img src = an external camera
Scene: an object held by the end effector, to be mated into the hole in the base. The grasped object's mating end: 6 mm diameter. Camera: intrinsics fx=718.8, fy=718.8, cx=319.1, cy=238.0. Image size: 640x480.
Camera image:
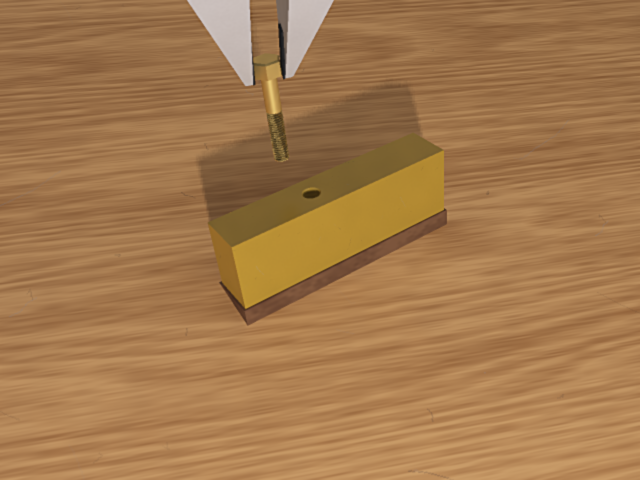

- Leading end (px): (281, 157)
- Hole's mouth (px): (311, 193)
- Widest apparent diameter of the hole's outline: 17 px
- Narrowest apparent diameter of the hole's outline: 9 px
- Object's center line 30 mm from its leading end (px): (269, 85)
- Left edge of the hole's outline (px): (302, 194)
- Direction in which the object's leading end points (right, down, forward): [0.11, 0.79, 0.61]
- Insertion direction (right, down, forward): [0.10, 0.79, 0.60]
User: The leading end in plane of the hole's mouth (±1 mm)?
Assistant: No
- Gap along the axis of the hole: 12.4 mm
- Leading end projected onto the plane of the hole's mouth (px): (285, 185)
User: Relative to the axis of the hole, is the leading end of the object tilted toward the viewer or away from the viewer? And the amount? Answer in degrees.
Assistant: Away, 0.1 degrees
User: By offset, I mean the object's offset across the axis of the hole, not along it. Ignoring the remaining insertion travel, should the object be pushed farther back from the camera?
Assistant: No.
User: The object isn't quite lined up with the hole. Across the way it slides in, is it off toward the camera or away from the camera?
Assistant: away
